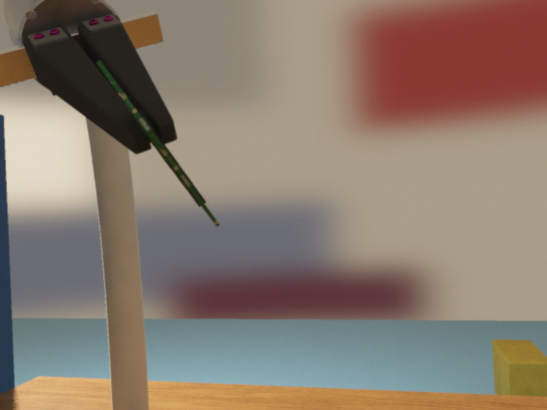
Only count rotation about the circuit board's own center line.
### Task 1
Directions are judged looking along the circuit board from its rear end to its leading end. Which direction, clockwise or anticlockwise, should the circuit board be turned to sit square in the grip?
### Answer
anticlockwise
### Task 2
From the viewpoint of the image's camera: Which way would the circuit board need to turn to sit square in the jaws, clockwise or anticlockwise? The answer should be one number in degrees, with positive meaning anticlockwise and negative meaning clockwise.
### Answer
-19.0
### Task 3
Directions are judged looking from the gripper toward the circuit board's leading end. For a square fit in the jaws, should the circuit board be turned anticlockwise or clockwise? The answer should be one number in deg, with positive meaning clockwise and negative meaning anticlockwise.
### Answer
-19.0
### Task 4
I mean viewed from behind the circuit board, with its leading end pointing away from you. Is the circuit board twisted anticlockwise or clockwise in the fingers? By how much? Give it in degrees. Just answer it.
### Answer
19.0 deg clockwise
